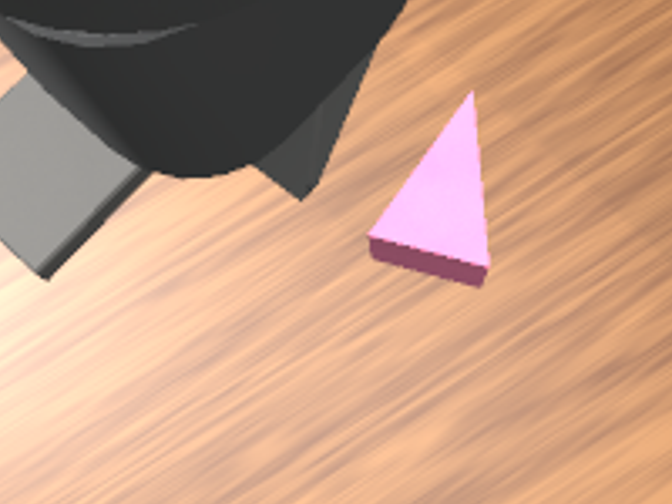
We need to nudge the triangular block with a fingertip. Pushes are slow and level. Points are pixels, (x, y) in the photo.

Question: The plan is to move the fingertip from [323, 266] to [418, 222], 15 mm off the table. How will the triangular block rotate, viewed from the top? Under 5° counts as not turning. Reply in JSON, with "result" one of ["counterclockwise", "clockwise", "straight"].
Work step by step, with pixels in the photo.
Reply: In the photo, it goes mostly right.
The center of mass is at [441, 210].
The push's line passes through the center of mass.
Pushing right, through the center of mass, slides it with almost no turn.
Answer: {"result": "straight"}
